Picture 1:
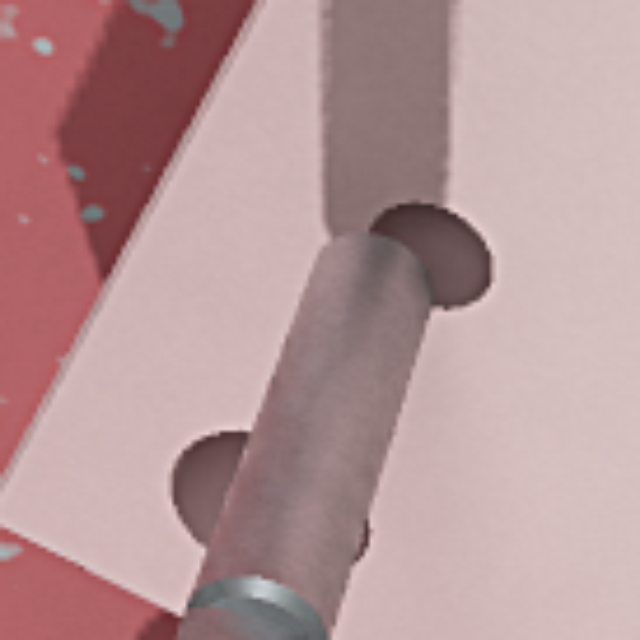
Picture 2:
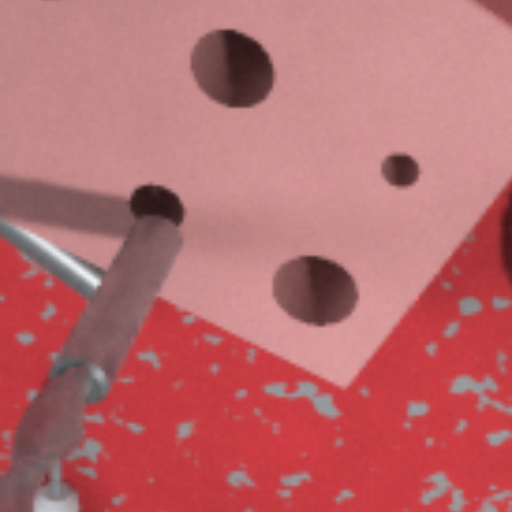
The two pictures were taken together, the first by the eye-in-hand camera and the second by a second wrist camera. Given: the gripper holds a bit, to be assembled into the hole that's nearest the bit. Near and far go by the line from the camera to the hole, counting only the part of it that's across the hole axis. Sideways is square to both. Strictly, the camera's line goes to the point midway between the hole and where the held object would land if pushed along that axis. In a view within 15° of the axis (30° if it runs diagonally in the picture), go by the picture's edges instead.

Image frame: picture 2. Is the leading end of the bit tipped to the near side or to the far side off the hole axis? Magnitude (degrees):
3° to the far side
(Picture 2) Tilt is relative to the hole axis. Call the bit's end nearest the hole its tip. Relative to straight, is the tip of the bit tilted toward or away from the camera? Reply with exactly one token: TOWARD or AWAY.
AWAY
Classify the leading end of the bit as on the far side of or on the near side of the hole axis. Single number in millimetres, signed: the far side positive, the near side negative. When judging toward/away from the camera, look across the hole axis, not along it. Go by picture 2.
2.9
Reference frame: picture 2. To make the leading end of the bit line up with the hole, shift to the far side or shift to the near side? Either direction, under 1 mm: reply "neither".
Near side
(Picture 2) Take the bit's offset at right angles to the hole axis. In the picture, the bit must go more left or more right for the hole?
More left
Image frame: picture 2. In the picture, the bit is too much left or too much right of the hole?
Too much right
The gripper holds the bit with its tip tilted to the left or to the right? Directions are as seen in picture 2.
The tip is tilted to the right.
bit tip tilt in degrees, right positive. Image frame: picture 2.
4
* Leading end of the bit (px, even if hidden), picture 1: (375, 278)
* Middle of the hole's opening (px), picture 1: (430, 257)
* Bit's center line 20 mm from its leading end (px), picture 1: (326, 424)
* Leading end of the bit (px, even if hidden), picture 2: (159, 234)
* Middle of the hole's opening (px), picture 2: (157, 208)
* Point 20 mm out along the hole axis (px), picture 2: (131, 274)
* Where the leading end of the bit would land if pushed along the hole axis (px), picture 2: (162, 224)
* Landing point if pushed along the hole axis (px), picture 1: (385, 256)
